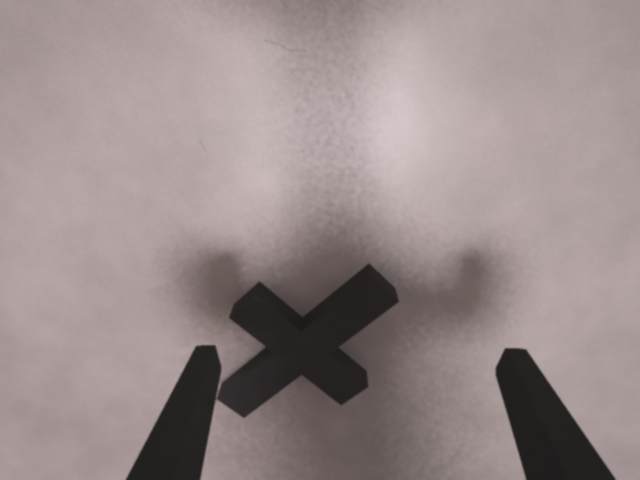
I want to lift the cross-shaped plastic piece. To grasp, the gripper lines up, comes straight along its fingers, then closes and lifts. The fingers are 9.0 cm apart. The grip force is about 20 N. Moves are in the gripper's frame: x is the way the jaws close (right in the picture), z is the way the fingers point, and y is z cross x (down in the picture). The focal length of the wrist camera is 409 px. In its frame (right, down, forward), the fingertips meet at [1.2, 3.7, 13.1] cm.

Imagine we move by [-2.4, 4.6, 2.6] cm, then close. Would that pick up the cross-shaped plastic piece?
No

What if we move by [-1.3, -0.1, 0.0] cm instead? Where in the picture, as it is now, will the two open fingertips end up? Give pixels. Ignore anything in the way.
[178, 353] and [460, 356]

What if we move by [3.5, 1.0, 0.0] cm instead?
[327, 373] and [598, 376]
